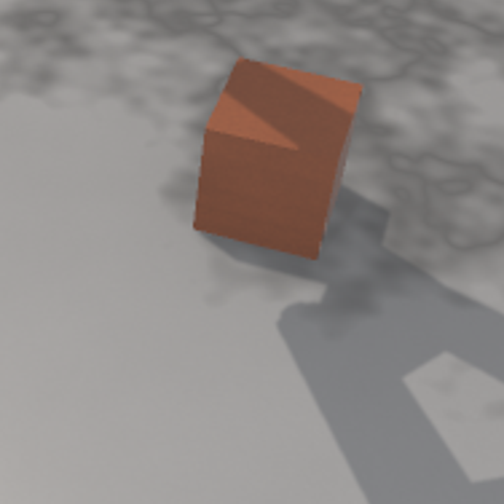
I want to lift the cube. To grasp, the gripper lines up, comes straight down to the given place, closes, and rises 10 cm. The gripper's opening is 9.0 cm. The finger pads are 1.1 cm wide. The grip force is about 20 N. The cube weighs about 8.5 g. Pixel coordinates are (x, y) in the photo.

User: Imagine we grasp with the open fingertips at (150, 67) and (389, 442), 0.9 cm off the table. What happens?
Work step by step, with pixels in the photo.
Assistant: Way in: clear.
The fingers overlap it by 1.2 cm from their tips.
They meet a corner or a slope.
That's too steep for friction to hold.
Answer: It slips out as the fingers close.
